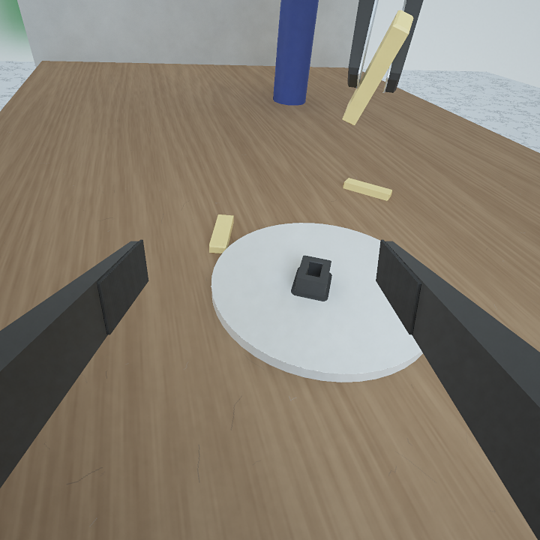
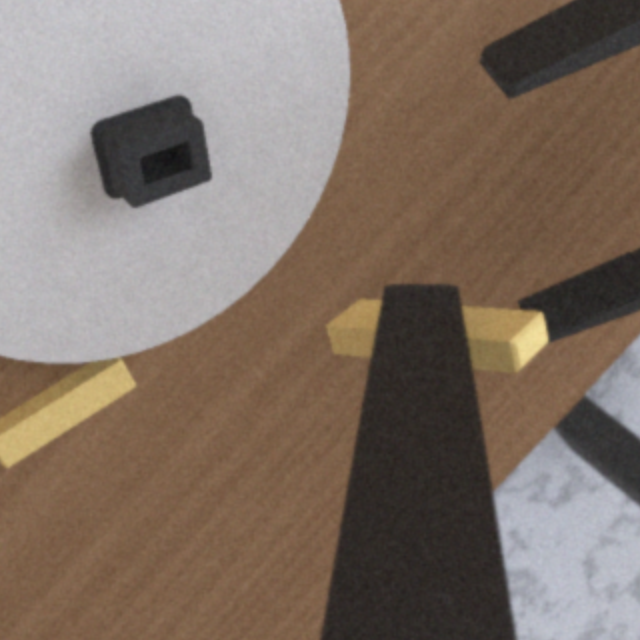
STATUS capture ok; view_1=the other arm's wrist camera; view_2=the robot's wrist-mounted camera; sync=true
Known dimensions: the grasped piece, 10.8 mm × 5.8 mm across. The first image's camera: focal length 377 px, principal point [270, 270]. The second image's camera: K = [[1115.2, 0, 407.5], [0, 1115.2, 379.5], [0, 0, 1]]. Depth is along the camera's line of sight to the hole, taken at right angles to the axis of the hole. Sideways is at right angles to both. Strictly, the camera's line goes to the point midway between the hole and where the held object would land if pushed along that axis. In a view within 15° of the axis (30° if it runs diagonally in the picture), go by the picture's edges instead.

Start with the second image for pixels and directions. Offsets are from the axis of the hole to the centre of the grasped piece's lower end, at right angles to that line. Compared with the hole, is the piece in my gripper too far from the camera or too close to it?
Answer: It's too close to the camera.
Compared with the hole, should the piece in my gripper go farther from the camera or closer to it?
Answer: It should go farther from the camera.
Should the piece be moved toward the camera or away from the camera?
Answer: away from the camera
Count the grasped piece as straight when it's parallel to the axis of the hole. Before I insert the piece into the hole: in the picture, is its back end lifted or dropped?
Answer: Lifted
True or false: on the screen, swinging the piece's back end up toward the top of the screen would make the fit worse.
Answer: True
